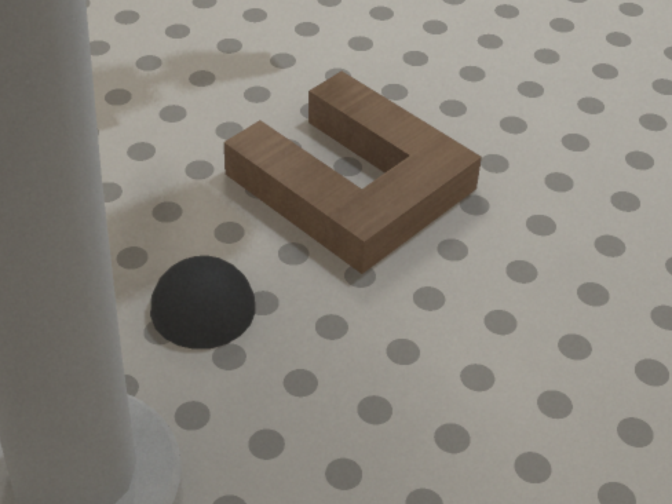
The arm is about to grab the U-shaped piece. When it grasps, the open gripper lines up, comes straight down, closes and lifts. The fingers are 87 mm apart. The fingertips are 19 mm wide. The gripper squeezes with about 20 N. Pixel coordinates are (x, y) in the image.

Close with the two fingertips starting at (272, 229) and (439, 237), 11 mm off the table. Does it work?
No.
